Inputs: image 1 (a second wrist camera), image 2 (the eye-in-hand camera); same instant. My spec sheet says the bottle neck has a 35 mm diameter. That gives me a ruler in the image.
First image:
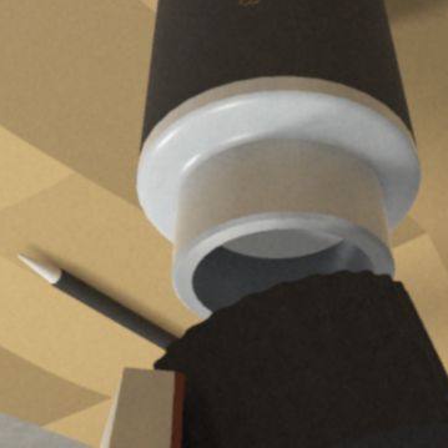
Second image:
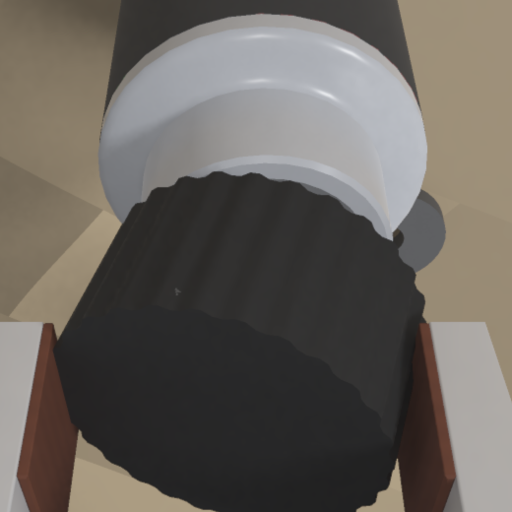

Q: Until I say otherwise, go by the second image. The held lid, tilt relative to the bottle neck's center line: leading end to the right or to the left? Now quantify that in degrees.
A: right, 16.9°
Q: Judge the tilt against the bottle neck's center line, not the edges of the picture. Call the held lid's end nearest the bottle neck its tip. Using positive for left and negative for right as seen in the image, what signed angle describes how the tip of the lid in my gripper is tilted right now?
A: -16.9°
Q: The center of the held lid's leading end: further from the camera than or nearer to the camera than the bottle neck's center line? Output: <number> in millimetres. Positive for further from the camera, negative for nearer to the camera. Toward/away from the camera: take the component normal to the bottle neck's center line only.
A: -2.5
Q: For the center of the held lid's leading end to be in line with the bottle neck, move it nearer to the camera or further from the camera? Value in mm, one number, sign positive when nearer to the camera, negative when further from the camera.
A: -2.5
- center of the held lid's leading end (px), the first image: (282, 346)
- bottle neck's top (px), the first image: (283, 282)
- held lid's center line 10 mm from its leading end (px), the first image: (305, 412)
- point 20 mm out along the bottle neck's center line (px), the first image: (290, 411)
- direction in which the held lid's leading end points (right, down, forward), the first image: [-0.31, -0.70, 0.65]
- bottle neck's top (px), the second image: (264, 259)
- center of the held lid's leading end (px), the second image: (265, 297)
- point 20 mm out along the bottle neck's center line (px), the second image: (267, 376)
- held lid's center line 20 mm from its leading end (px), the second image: (218, 423)
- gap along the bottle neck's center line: 9.3 mm
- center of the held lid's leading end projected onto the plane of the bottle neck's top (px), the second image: (264, 246)
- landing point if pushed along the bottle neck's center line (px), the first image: (280, 291)
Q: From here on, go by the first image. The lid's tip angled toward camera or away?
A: toward
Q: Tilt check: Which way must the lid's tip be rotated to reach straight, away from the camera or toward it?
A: The tip must be rotated 4.6° away from the camera.
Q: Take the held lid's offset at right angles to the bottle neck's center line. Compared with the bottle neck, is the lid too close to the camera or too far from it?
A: Too far
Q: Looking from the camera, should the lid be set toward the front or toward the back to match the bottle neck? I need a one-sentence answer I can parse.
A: It should be set toward the front.
